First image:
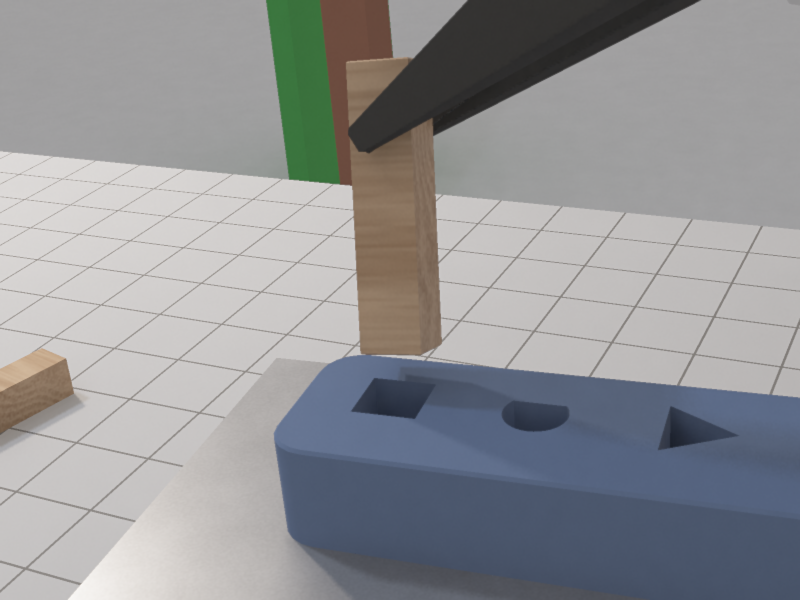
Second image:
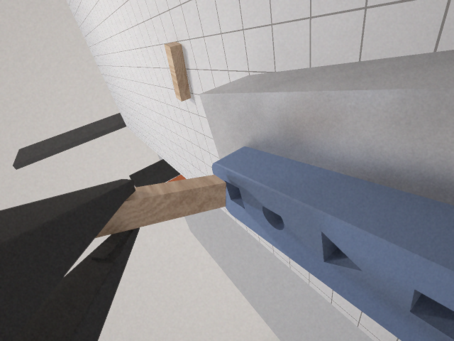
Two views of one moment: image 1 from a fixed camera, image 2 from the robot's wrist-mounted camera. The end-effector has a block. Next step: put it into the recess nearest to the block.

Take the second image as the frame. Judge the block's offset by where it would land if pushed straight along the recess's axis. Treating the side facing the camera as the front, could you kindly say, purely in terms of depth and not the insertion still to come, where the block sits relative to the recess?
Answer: In front of it

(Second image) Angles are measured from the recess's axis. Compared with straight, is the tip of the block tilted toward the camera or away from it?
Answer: The tip is tilted 7° away from the camera.

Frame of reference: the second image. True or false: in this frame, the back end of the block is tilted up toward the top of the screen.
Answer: True

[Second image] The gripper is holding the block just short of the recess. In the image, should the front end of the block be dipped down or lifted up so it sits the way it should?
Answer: up

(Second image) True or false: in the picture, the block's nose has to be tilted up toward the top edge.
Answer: True

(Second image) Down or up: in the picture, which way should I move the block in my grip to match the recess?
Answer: down

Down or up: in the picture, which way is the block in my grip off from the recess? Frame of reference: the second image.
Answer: up

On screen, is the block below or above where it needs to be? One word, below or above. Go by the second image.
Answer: above
